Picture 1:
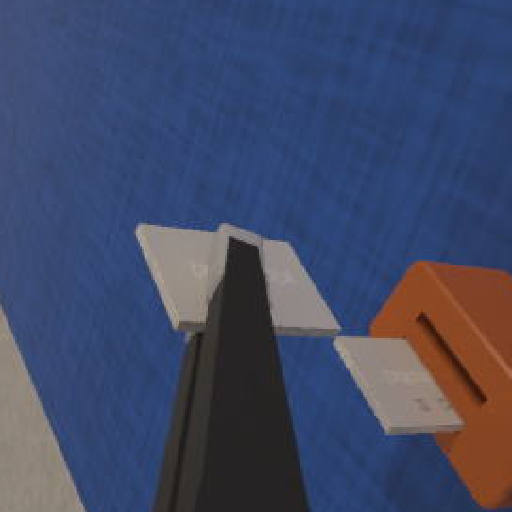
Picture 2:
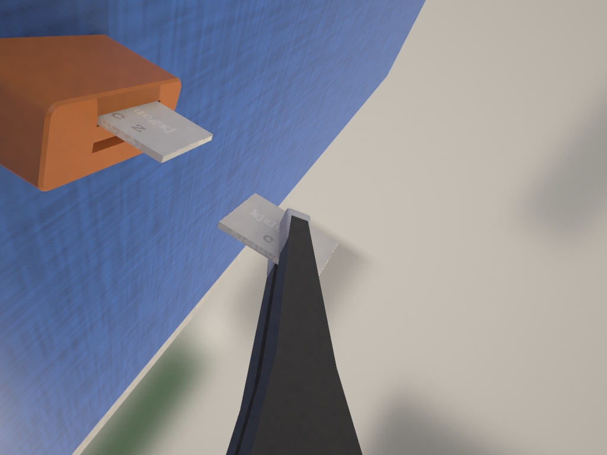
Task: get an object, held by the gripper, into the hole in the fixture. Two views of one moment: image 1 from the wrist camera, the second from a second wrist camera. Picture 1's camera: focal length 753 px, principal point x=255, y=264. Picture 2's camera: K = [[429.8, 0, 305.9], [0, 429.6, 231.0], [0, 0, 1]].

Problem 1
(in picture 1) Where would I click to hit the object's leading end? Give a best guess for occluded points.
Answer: x=311, y=287

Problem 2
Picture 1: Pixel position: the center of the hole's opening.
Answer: x=449, y=357

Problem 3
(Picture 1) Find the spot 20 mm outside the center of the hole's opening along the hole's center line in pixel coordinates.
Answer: x=376, y=355

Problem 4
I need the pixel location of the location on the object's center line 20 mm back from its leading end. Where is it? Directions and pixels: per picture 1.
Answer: x=218, y=279

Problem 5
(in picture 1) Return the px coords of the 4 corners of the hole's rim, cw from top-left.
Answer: x=422, y=310, x=487, y=399, x=478, y=409, x=414, y=320

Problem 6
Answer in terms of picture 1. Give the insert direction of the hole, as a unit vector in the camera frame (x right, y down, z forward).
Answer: [0.84, 0.09, 0.54]

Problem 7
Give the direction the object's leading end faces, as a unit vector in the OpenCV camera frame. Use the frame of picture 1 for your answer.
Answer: [0.84, 0.09, 0.54]

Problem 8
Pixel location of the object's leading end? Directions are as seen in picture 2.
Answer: x=237, y=208

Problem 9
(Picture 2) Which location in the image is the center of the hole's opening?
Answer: x=125, y=137

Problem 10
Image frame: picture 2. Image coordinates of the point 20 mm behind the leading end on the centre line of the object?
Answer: x=292, y=242

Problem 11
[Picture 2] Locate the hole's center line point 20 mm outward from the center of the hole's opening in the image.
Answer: x=184, y=172

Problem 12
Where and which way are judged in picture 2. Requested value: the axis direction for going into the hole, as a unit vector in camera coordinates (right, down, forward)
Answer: [-0.85, -0.52, 0.07]

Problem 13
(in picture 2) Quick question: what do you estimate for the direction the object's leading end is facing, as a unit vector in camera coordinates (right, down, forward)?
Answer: [-0.85, -0.52, 0.07]

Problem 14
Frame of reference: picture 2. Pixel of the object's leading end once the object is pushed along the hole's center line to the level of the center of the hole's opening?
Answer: x=142, y=150

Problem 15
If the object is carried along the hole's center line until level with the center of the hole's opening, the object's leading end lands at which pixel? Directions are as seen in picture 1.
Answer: x=443, y=299

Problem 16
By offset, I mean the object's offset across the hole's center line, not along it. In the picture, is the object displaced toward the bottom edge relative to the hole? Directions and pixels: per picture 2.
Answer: Yes

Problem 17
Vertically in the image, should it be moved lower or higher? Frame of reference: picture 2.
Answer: Higher

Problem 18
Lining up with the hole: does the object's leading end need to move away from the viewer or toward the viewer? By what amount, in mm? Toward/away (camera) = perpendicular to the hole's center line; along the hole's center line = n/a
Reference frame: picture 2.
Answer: 12 mm toward

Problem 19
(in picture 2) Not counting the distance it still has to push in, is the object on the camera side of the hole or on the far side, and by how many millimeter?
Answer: On the far side, 12 mm.
